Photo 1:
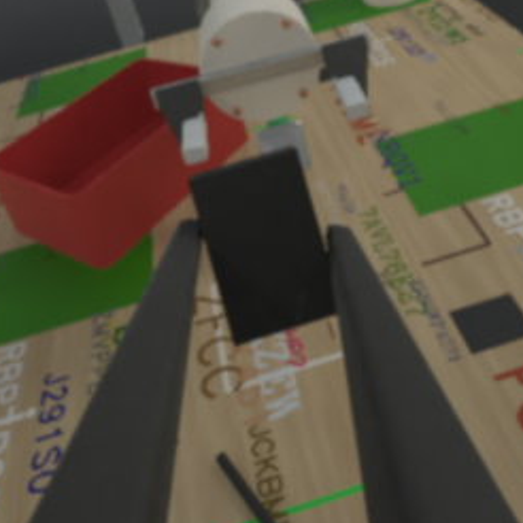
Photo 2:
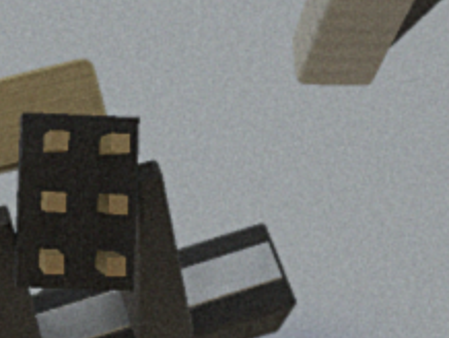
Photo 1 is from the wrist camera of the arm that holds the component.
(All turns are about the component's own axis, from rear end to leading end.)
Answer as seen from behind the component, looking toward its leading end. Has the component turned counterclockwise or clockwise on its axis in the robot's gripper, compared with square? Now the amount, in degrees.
19 deg counterclockwise

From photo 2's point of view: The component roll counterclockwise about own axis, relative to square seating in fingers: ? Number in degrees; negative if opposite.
-19

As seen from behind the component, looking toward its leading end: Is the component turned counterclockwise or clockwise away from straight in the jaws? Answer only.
counterclockwise
